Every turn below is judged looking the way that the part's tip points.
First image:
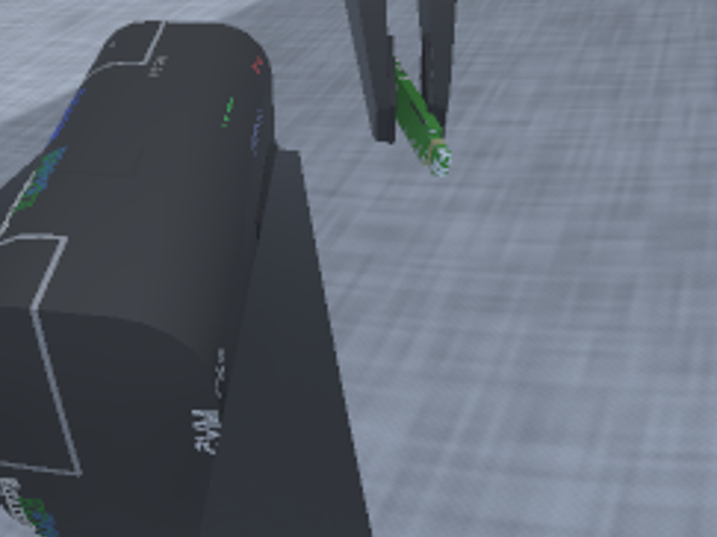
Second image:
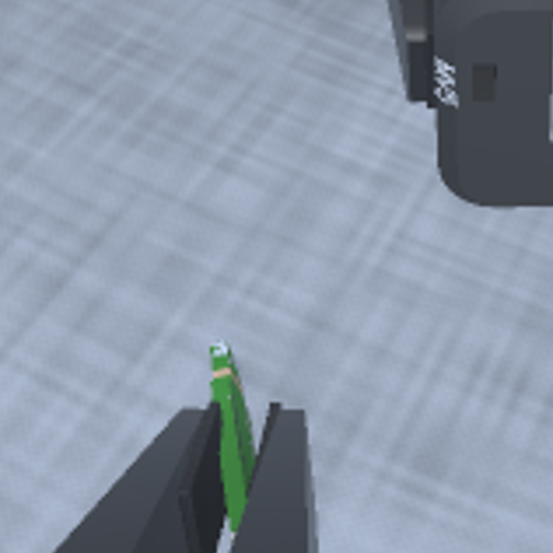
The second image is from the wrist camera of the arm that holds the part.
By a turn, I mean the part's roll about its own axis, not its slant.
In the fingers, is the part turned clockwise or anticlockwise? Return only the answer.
anticlockwise
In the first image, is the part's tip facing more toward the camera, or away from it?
toward
